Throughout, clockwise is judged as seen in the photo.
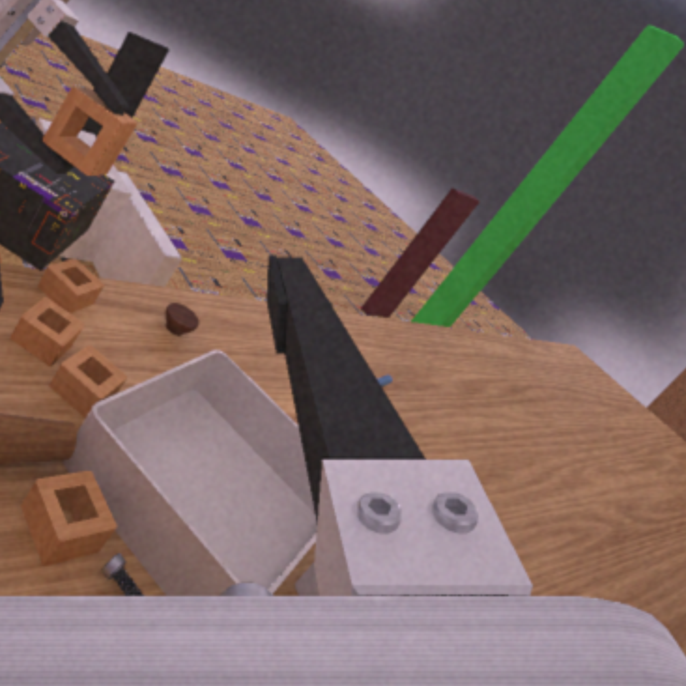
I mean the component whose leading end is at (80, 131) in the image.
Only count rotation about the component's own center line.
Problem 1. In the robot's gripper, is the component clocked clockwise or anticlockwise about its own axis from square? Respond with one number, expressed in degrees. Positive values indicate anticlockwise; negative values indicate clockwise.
12
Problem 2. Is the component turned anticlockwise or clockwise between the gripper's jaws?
anticlockwise
